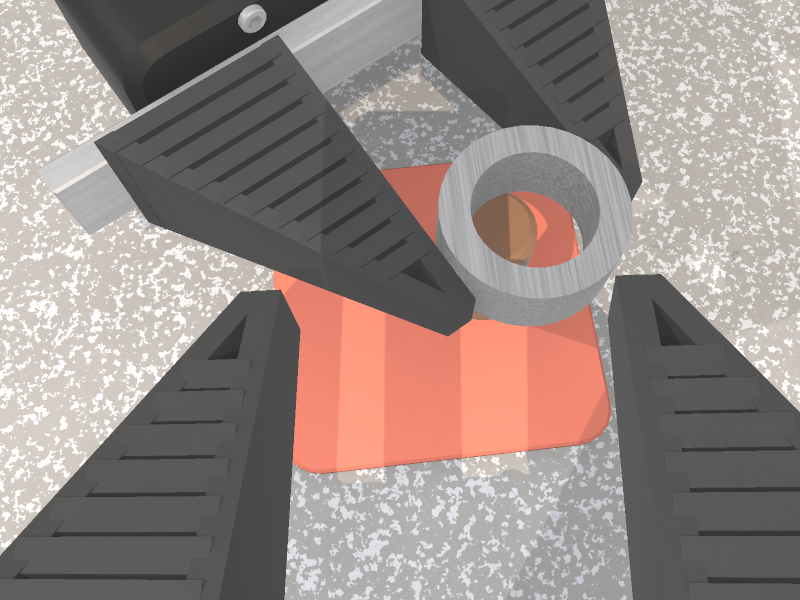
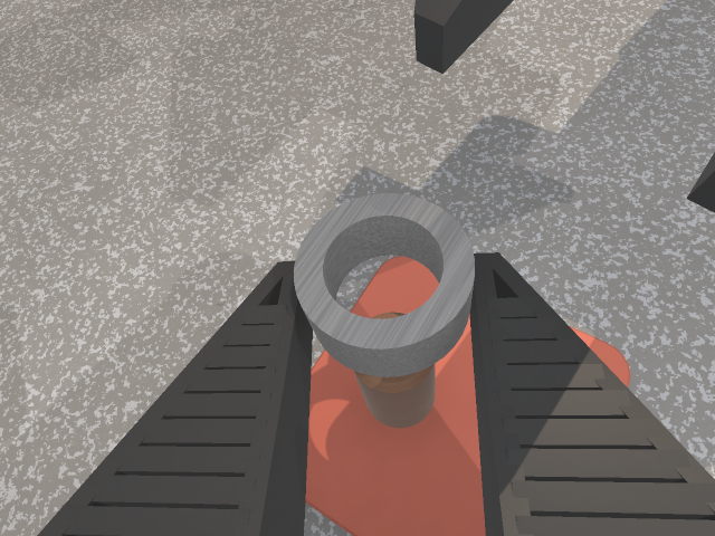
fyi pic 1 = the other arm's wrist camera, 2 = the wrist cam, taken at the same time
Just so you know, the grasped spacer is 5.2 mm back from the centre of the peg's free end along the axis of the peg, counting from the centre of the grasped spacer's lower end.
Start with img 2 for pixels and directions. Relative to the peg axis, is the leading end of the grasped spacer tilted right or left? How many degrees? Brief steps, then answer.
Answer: Leading end at [388, 300]
10 mm back along its center line: [384, 273]
If it were straight, that would be at [384, 274]
The difference has a component of 0.3 px left
At about 5.74 px/mm, that's 0.3 / 5.74 = 0.1 mm
Its rear end leans asin(0.1 / 10) = 1° that way, so its leading end points right
Final answer: Right, 1°
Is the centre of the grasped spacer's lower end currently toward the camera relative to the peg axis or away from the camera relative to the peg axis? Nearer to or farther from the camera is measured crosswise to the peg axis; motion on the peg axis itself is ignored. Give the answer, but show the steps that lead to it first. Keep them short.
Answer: Img 2: leading end at [388, 300], peg at [391, 348]
Img 1: leading end at [523, 243], peg at [492, 225]
Let g be the gap along the axis, d the offset away from img 2's camera, and s the offset to the right in img 2
s ≈ 1.0 mm
In img 2 it looks 9.0 mm out along the axis: 0.38 g + 0.93 d - 0.01 s = 9.0
In img 1 it looks -2.0 mm out along the axis: 0.45 g - 0.48 d - 0.76 s = -2.0
Solving: g = 5.3 mm, d = 7.5 mm
Final answer: Away
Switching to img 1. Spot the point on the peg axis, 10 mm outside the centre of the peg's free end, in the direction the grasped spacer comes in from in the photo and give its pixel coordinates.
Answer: [498, 199]
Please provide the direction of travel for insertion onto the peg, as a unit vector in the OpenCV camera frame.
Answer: [0.02, 0.36, 0.93]
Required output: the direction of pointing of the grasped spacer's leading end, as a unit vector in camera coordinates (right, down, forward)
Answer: [0.01, 0.36, 0.93]
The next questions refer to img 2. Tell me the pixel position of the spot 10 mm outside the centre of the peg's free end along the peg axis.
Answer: [387, 326]
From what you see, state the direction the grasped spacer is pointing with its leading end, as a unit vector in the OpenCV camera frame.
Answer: [0.13, 0.51, 0.85]
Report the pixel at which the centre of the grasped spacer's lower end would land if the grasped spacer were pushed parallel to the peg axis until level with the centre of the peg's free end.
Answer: [390, 312]
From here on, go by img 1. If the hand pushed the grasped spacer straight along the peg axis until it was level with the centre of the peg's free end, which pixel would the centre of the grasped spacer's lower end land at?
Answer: [520, 255]
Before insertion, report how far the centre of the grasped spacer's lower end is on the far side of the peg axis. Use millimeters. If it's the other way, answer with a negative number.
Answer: -4.6
